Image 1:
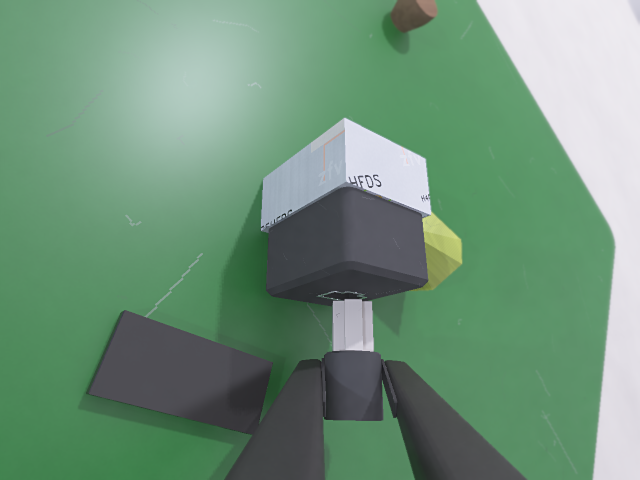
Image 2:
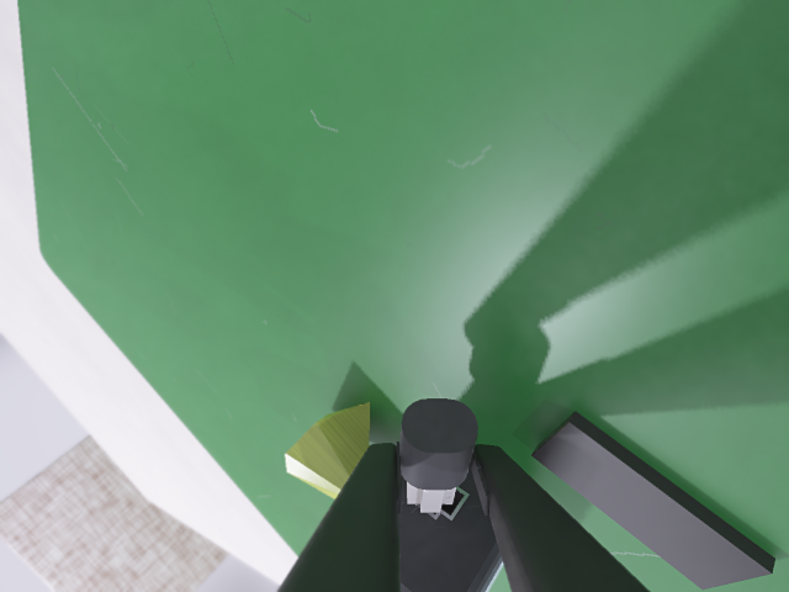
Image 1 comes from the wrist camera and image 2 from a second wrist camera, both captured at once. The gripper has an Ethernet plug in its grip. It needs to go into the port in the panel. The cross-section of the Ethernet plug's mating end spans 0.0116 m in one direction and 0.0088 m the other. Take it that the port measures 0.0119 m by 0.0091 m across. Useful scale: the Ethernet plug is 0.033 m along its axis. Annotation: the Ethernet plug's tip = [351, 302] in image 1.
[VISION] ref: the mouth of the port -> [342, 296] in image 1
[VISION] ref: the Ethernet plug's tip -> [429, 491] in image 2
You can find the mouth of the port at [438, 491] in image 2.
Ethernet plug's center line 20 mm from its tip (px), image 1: [352, 371]
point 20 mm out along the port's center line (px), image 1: [343, 363]
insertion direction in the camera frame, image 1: [0.00, -0.93, 0.36]
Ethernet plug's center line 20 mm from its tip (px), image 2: [435, 454]
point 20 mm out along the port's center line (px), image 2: [444, 454]
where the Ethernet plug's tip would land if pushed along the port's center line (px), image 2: [428, 495]
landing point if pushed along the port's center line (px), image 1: [351, 296]

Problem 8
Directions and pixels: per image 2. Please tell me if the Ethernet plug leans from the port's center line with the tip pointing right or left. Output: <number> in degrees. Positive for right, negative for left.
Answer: -1

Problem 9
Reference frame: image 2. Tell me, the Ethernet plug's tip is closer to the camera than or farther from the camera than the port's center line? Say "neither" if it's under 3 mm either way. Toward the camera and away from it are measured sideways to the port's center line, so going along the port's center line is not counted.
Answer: neither

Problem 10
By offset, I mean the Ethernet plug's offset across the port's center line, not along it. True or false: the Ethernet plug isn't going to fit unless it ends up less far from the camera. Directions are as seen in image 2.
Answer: False

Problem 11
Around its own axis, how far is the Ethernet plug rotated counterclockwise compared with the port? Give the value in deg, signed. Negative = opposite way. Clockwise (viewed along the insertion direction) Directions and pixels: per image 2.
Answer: 37

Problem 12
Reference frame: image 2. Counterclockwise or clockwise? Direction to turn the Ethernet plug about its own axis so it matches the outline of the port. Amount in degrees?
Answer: 37° clockwise
